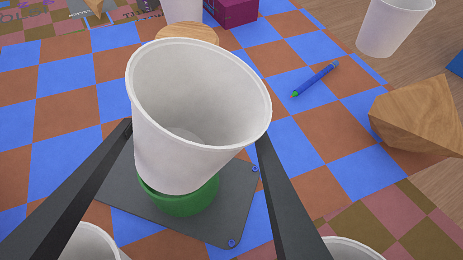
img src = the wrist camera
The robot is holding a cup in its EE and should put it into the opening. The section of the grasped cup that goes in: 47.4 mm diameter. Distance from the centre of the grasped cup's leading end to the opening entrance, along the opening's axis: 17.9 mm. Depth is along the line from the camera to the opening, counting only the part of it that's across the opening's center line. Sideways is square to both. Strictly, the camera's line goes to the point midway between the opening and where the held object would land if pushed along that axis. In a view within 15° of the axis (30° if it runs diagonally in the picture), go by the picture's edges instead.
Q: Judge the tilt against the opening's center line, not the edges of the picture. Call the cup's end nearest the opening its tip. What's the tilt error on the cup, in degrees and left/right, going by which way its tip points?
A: 20.2° left

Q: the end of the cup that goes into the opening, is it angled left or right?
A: left

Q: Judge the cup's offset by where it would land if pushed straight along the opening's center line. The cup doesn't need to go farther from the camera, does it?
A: Yes, it does.

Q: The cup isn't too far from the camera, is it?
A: No, it isn't.

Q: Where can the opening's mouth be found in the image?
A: (177, 161)

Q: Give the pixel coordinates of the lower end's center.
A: (175, 158)

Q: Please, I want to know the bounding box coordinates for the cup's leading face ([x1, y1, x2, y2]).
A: [134, 127, 212, 195]

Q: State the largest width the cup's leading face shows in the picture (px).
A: 78 px

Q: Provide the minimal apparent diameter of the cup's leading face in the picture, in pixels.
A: 67 px

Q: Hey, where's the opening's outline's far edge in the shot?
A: (167, 133)

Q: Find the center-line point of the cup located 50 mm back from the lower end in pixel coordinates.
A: (197, 106)

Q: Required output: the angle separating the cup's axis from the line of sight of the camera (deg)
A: 30.9°

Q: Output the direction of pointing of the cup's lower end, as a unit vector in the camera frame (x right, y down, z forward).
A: [-0.38, 0.57, 0.73]

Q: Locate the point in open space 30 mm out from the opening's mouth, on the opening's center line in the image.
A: (169, 137)

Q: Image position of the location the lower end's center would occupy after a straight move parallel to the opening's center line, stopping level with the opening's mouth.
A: (180, 170)

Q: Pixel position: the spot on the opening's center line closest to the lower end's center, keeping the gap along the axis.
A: (172, 148)

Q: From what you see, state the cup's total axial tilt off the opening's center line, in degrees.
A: 21.3°
